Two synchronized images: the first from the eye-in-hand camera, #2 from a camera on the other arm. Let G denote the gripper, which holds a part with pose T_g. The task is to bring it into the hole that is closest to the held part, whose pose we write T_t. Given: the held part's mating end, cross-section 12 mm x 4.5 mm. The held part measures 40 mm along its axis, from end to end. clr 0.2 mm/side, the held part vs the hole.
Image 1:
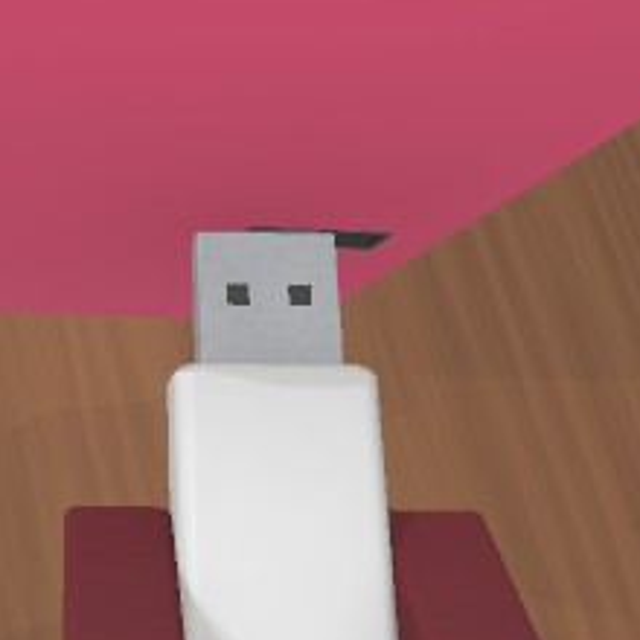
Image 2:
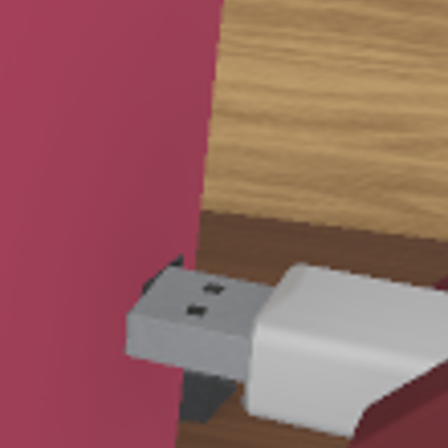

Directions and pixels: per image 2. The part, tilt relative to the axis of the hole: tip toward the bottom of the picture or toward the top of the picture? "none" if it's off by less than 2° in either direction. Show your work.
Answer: Tip at [146, 309]
20 mm back along its center line: [354, 353]
If it were straight, that would be at [354, 353]
The difference has a component of 0.5 px toward the top of the picture
At about 10.96 px/mm, that's 0.5 / 10.96 = 0.0 mm
Its tail end leans asin(0.0 / 20) = 0° that way
Answer: none
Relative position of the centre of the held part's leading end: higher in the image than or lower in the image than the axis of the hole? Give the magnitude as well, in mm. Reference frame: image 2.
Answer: Lower, 1.6 mm
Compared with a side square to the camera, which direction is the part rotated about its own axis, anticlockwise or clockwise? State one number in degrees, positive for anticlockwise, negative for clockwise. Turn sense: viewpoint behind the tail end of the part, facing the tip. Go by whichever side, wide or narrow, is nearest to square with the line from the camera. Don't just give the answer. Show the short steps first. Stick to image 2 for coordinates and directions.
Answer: Across its tip, its midline runs from [145, 329] to [147, 287]
Square to the camera, that would run from [141, 332] to [151, 286]
So it's rolled about 27° anticlockwise
Answer: 27
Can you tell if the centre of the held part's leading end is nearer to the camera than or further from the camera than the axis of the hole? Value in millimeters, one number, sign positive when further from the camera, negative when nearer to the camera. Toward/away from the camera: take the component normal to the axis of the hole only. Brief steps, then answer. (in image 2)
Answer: Image 2: tip at [146, 309], hole at [160, 295]
Image 1: tip at [261, 237], hole at [313, 238]
Let g be the gap along the axis, d the offset away from image 2's camera, and s the offset downward in image 2
s ≈ 1.6 mm
In image 2 it looks -1.0 mm out along the axis: 0.96 g + 0.27 d = -1.0
In image 1 it looks -4.5 mm across the axis (right is positive): 0.77 d - 0.64 s = -4.5
Solving: g = 0.2 mm, d = -4.5 mm
Answer: -4.5
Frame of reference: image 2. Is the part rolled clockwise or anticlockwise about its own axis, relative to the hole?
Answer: Anticlockwise
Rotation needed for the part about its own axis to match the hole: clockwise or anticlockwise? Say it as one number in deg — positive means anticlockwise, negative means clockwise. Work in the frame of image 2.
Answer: -7
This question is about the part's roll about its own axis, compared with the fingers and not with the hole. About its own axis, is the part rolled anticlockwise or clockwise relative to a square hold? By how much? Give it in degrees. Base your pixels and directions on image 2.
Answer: 0°
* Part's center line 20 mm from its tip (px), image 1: [272, 470]
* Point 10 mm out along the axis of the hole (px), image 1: [320, 349]
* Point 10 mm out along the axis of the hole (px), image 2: [259, 316]
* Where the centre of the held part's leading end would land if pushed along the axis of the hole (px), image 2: [144, 308]
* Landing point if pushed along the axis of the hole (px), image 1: [261, 235]
